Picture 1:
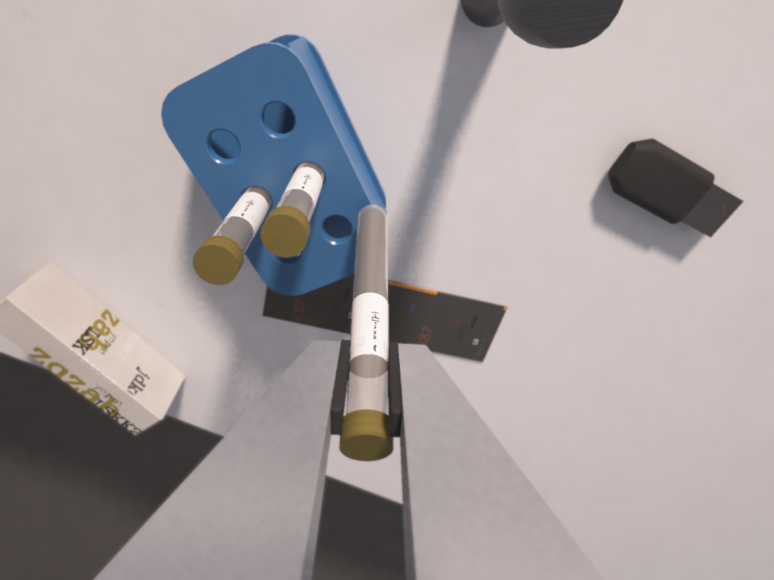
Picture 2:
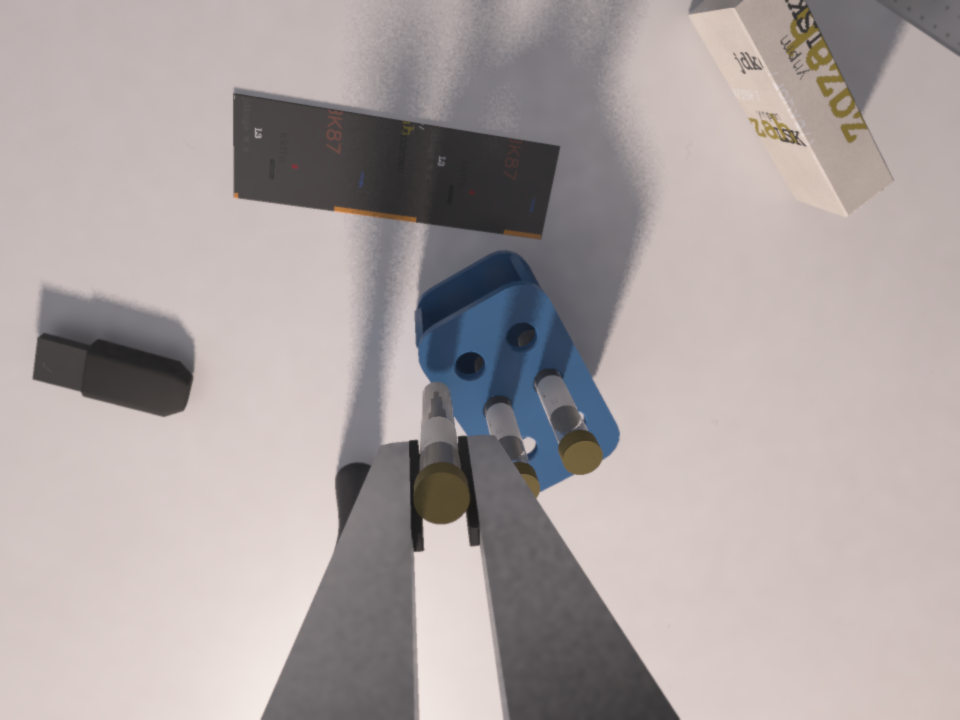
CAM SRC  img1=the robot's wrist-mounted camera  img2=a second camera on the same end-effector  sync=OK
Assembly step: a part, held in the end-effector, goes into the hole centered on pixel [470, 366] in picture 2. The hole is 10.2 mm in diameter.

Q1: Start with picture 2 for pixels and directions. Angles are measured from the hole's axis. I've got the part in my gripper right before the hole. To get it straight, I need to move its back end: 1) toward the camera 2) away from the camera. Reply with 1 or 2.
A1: 2

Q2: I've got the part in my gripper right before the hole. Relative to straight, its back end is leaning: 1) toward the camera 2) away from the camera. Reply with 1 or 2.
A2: 1

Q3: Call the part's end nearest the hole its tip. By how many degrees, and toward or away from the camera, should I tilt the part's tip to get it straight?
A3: 14 degrees, toward the camera.

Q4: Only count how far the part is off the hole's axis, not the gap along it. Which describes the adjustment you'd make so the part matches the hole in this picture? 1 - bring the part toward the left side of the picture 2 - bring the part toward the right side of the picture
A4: 2

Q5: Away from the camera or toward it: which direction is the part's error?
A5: Away from the camera.

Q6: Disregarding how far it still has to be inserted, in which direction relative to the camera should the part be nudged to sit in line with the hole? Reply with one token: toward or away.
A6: toward

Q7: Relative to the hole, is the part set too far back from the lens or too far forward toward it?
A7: Too far back from the lens, 6.5 mm.
